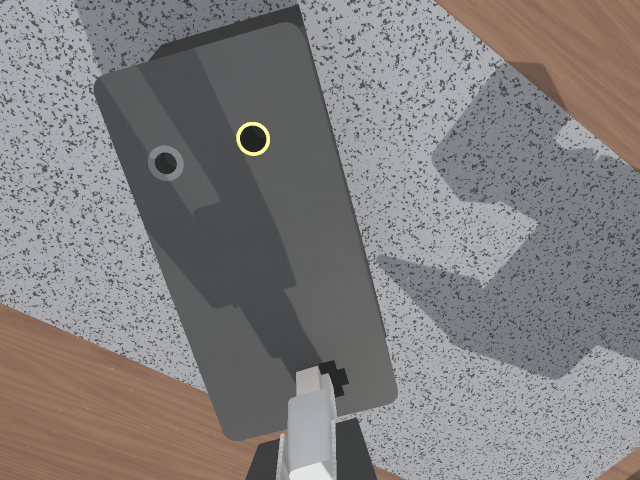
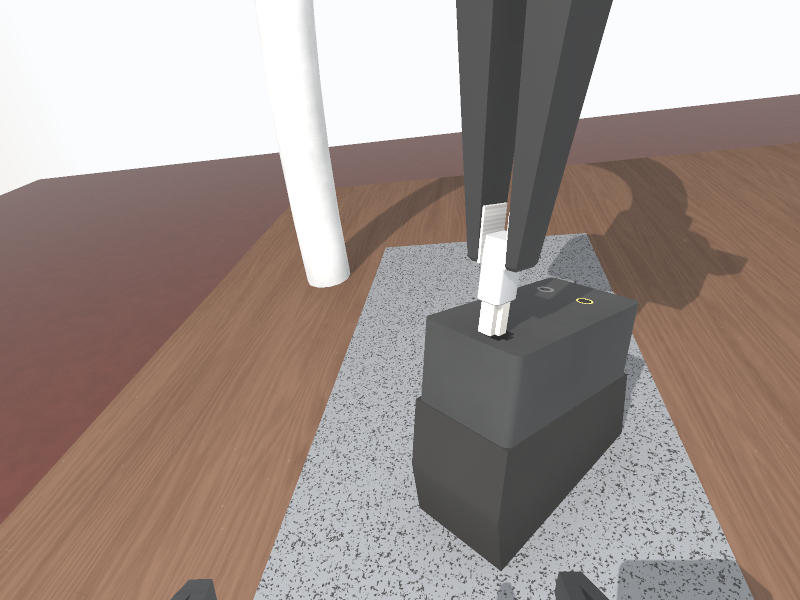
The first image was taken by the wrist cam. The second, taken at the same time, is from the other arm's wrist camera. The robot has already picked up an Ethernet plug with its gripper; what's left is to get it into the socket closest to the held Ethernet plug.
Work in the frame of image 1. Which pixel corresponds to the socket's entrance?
(327, 380)
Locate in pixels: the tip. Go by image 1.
(312, 385)
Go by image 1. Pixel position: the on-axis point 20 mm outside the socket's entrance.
(329, 421)
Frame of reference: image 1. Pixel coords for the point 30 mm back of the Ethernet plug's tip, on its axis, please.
(317, 451)
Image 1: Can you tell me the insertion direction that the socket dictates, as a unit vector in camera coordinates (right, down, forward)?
[-0.01, -0.29, 0.96]
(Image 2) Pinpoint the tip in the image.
(491, 330)
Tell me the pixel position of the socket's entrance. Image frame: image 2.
(500, 334)
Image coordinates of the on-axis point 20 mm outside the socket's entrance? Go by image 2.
(505, 291)
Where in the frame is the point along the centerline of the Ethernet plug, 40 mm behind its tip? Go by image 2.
(504, 242)
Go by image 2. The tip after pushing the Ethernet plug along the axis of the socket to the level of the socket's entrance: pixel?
(491, 331)
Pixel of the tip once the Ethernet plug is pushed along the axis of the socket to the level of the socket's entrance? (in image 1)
(312, 384)
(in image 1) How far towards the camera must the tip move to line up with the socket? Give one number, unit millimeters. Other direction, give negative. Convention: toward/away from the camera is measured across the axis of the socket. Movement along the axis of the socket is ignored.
1.2
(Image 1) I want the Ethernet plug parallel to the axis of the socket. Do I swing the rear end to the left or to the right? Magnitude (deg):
left, 3°
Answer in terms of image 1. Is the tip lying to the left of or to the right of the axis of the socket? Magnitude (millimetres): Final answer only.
left, 4.4 mm
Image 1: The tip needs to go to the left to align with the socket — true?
no
